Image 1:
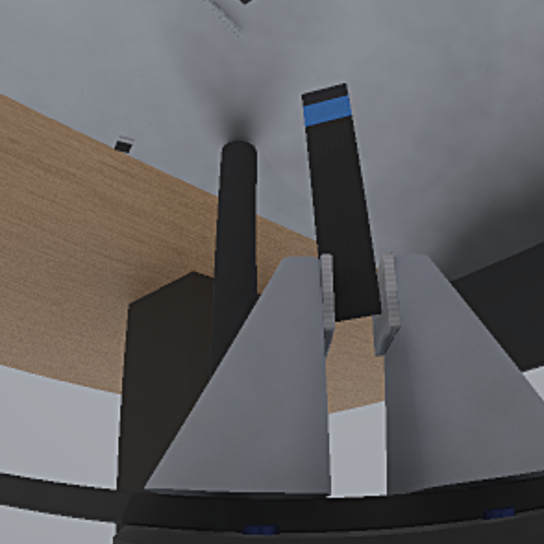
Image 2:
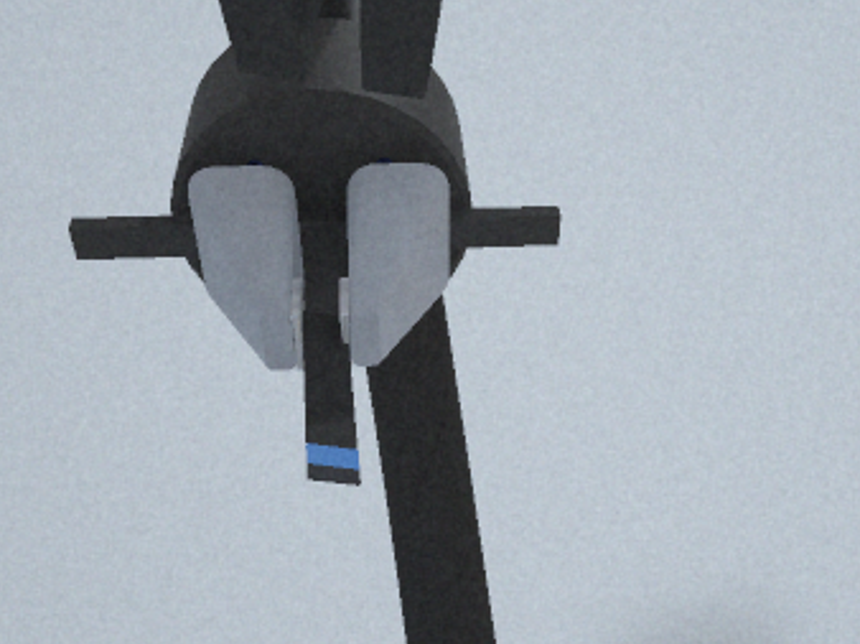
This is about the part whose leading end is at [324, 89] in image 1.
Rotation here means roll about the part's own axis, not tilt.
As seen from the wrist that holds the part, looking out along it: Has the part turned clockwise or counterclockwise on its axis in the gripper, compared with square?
Counterclockwise
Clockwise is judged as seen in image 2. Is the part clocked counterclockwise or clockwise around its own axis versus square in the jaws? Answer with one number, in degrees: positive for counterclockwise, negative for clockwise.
-19
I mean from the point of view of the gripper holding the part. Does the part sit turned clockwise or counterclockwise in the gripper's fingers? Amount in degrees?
19° counterclockwise
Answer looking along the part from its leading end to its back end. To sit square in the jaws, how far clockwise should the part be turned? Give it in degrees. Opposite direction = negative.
-19
